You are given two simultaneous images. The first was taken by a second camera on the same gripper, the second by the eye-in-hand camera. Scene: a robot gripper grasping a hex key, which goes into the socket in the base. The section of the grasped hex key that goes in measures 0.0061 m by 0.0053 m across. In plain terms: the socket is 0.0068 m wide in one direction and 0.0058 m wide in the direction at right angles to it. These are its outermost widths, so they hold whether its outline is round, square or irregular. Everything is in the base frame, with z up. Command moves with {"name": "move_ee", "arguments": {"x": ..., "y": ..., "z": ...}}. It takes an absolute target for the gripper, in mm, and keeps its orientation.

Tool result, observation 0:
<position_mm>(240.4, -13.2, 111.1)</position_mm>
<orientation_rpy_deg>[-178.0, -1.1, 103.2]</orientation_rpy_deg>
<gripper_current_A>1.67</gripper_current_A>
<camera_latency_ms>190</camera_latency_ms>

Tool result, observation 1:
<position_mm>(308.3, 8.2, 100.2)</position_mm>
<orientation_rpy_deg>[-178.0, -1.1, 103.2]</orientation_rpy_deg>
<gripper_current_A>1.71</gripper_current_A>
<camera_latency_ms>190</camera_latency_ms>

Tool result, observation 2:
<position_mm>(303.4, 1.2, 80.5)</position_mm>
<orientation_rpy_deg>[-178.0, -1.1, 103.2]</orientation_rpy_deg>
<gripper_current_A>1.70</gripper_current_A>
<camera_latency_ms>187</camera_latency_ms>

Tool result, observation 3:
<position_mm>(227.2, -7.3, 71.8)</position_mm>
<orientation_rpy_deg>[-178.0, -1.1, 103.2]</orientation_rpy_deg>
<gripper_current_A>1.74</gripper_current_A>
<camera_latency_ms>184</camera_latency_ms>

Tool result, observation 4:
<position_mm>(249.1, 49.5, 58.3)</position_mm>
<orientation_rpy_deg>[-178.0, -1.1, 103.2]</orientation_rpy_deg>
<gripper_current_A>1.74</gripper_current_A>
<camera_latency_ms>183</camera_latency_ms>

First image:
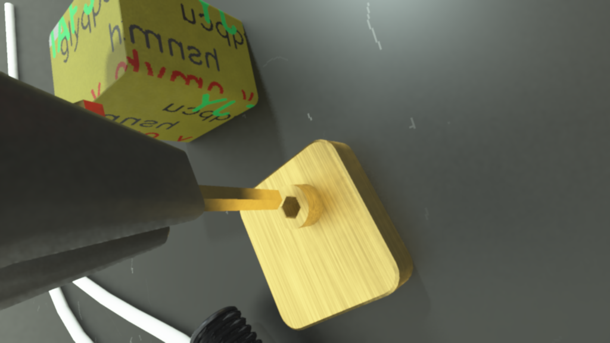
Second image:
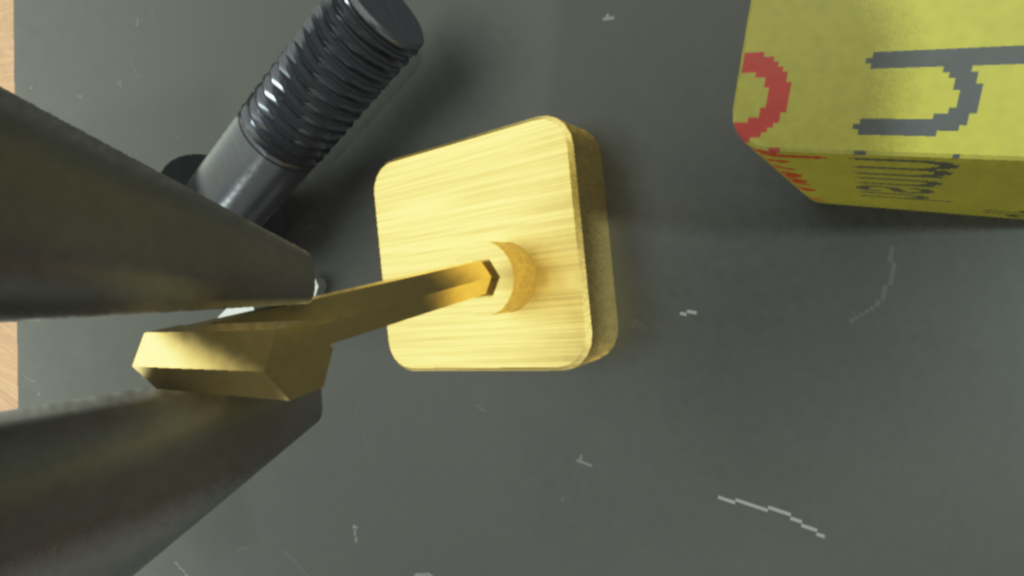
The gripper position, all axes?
(249.1, 49.5, 58.3)

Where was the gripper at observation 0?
(240.4, -13.2, 111.1)

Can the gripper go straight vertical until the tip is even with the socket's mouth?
{"name": "move_ee", "arguments": {"x": 249.1, "y": 49.5, "z": 53.1}}
